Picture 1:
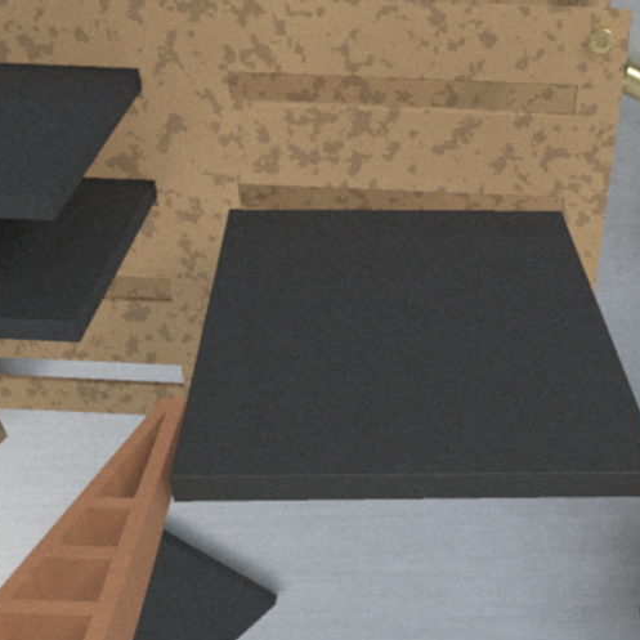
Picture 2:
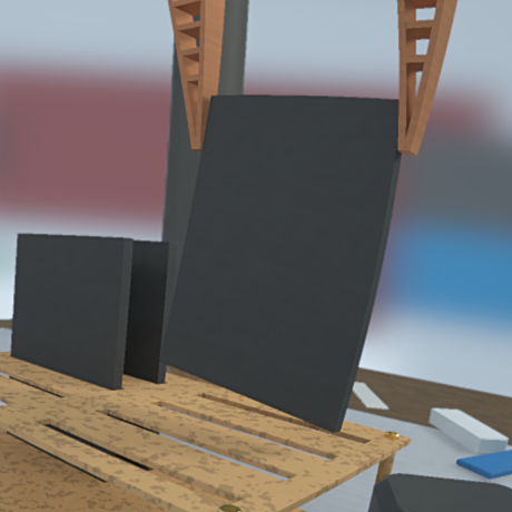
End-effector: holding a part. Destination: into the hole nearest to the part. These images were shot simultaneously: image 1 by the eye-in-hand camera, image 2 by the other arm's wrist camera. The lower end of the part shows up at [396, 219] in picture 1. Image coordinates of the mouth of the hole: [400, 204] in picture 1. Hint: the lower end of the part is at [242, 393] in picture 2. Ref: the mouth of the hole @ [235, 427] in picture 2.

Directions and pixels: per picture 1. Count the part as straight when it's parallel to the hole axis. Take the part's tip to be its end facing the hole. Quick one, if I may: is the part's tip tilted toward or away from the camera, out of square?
Away
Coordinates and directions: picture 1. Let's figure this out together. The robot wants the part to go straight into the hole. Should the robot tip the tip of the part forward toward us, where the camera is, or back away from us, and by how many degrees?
Forward toward us, 4.5 degrees.
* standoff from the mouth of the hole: 10.6 mm
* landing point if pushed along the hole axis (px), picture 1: [399, 197]
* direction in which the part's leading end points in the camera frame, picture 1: [-0.06, -0.58, 0.81]
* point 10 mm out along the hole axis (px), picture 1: [397, 225]
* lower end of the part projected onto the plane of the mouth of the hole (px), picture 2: [238, 426]
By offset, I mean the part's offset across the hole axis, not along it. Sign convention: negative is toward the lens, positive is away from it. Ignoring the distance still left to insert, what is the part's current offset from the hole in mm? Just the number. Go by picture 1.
-1.7
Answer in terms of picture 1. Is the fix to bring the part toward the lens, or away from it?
Away from the lens, 1.7 mm.
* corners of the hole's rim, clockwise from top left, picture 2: [147, 402], [159, 400], [338, 455], [329, 460]
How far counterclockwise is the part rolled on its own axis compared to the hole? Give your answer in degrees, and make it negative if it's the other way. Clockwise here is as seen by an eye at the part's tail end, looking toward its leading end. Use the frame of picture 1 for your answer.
-0.5
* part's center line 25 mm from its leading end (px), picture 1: [401, 271]
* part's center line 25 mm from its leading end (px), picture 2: [261, 316]
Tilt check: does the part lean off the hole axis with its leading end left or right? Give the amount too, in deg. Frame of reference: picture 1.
5.5 deg left
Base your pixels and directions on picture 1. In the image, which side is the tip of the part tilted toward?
Left
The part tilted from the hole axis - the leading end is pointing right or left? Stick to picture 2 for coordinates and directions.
left
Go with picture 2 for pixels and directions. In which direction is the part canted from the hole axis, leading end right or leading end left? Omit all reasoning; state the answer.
left
